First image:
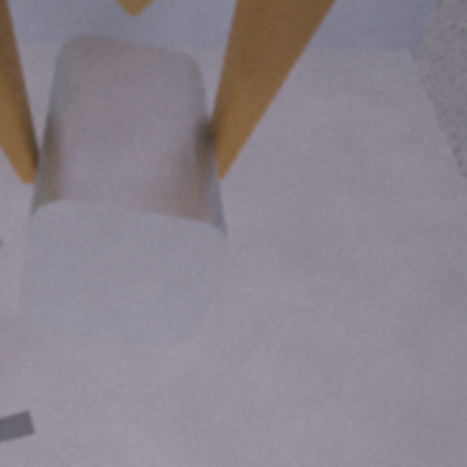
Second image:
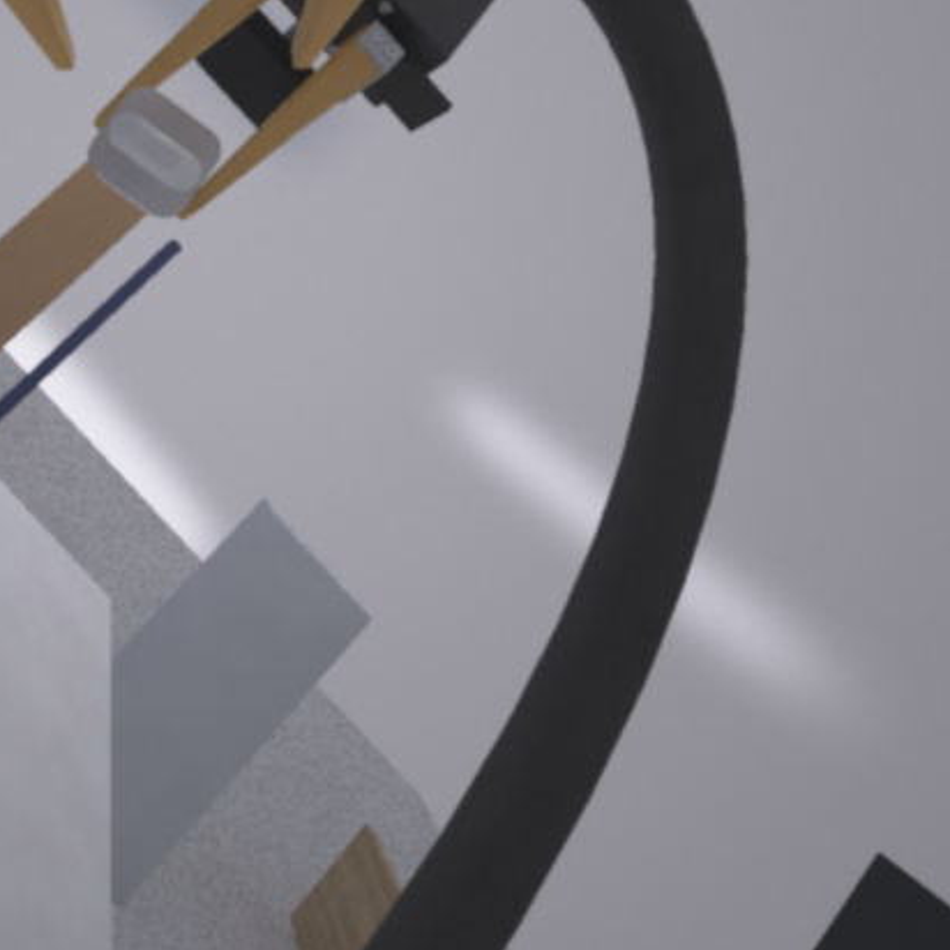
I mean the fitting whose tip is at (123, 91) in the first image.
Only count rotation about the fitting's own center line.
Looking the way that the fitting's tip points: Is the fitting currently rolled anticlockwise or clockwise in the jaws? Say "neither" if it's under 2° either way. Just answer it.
clockwise

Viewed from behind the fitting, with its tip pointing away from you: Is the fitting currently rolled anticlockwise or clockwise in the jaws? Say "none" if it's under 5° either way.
clockwise

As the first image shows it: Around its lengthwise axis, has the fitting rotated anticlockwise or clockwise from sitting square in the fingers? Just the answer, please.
clockwise

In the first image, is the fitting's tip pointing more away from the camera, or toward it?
away

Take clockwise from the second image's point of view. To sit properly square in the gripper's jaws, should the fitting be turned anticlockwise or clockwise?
clockwise
